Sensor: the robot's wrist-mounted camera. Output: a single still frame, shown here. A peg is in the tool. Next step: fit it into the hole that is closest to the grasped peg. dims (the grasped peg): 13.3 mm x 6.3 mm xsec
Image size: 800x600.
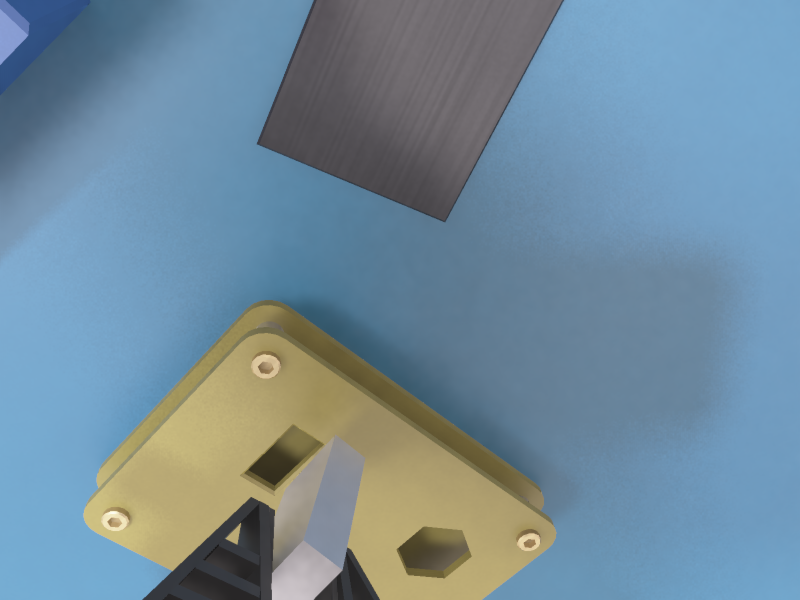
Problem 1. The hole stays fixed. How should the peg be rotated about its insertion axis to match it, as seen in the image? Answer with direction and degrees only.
clockwise 2 degrees
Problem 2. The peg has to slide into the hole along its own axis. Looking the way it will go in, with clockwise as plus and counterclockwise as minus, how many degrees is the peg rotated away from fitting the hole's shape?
-2°
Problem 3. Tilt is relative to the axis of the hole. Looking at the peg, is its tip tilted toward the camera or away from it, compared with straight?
away
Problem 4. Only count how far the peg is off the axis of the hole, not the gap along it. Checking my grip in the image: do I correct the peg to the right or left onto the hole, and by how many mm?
Left, 7.0 mm
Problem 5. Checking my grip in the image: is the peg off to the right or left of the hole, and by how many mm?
Right, 7.0 mm
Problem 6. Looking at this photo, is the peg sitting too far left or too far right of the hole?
It's sitting too far right.
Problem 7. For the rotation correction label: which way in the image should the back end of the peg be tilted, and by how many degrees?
Right, 9°
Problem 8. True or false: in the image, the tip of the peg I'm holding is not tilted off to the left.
True
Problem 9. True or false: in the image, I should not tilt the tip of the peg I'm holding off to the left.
False
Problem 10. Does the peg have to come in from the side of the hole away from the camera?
No
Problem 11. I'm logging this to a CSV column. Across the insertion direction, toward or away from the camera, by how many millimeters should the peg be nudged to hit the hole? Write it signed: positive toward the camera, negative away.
-4.3
